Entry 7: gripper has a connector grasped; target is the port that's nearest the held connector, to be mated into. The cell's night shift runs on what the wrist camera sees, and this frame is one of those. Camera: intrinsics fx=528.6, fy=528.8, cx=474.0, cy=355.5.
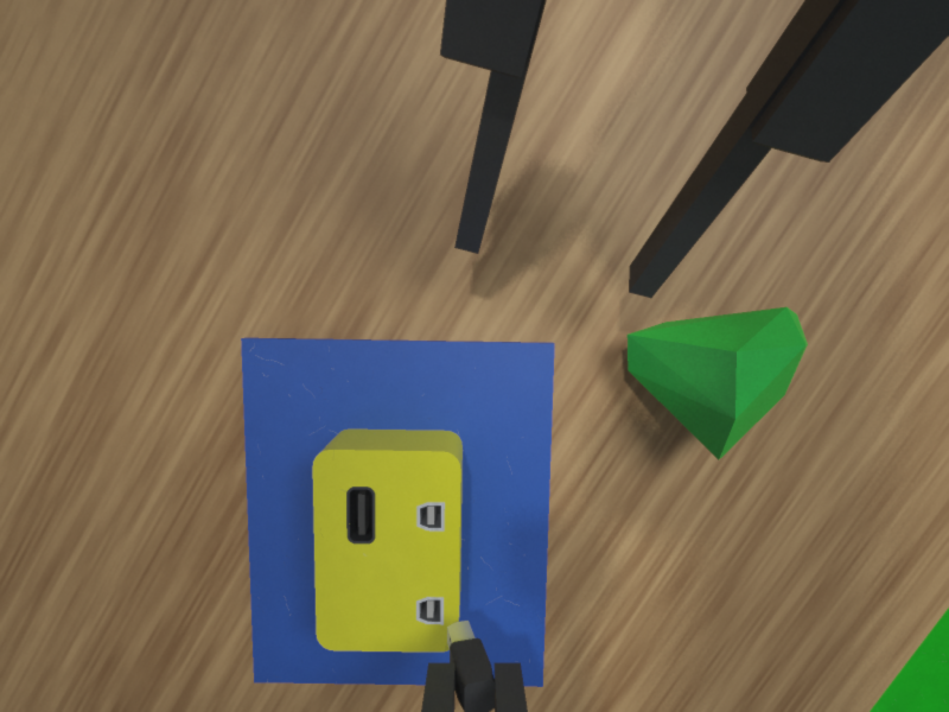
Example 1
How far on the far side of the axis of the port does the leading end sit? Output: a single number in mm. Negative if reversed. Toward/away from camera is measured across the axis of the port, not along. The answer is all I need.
1
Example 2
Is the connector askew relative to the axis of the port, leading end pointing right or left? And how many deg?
Left, 14°
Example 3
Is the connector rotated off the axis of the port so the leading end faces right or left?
Left
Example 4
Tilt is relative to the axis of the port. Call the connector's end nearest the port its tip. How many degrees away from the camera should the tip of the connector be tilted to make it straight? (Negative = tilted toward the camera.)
-2°
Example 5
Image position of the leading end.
[457, 632]
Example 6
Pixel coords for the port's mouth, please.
[430, 610]
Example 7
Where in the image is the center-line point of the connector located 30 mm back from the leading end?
[479, 696]
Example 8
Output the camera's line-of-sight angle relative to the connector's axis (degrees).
36°
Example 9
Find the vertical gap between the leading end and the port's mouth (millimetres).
10 mm
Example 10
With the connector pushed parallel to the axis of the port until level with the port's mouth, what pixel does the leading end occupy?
[458, 615]
